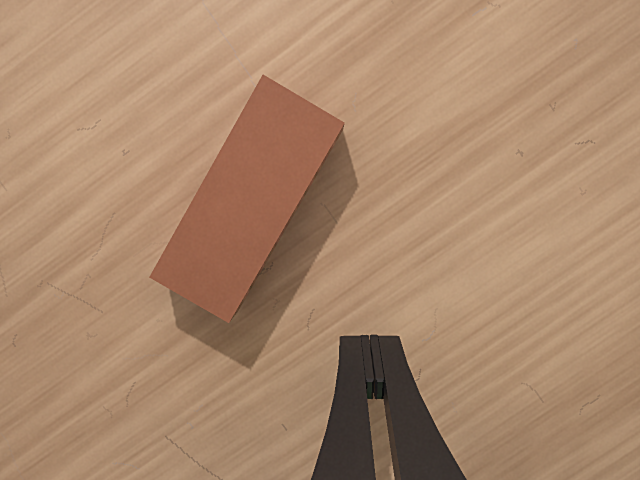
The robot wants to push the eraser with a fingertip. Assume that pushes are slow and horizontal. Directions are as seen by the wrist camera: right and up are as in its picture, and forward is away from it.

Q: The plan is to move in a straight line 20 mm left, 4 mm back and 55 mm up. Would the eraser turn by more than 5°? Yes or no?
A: Yes

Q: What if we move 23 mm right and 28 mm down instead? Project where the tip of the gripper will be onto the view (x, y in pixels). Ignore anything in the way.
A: (462, 461)

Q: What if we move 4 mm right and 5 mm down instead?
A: (384, 362)
